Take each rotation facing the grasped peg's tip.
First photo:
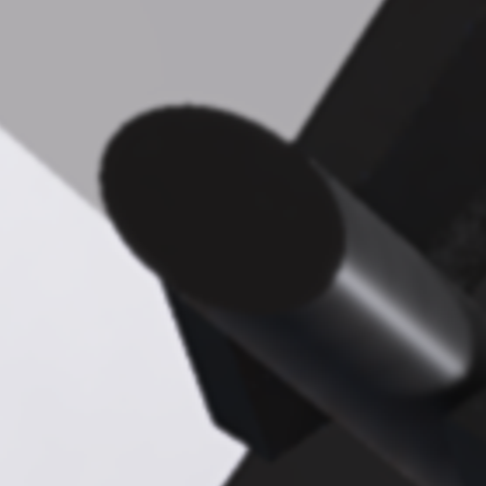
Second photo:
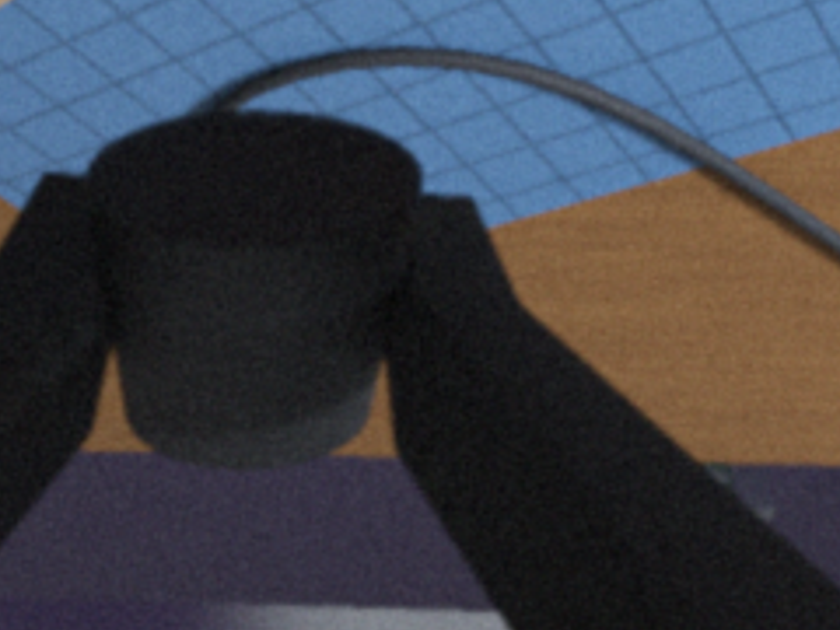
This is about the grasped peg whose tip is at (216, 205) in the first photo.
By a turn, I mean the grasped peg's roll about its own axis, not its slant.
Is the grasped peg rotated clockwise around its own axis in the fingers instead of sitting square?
yes
